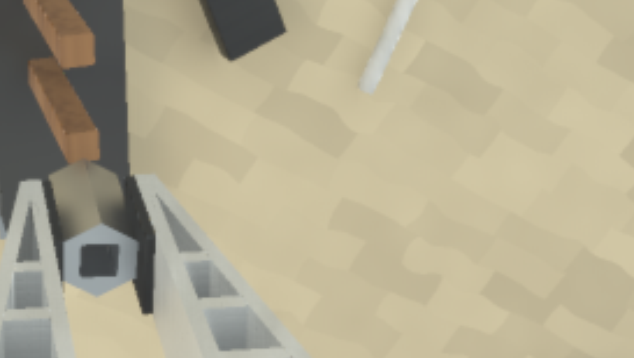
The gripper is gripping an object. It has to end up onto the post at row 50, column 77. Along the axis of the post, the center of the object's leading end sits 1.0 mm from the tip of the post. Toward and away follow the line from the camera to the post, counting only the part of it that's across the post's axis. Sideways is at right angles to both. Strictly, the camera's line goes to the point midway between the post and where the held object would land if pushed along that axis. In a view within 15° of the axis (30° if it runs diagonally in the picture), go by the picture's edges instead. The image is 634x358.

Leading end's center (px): (81, 191)
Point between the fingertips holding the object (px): (87, 214)
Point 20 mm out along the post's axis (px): (105, 93)
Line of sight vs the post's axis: 24.8°
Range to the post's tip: 18.8 cm
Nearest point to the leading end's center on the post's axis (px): (78, 52)
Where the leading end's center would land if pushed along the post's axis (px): (80, 189)
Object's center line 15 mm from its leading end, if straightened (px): (100, 231)

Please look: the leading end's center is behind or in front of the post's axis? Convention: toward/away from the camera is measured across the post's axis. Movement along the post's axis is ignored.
Behind

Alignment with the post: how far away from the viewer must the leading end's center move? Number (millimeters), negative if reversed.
-26.2

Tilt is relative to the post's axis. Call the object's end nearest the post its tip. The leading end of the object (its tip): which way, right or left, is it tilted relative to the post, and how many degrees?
Right, 6.1°

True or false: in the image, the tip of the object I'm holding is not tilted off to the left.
True

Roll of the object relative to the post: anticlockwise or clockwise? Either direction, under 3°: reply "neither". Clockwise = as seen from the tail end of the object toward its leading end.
Clockwise
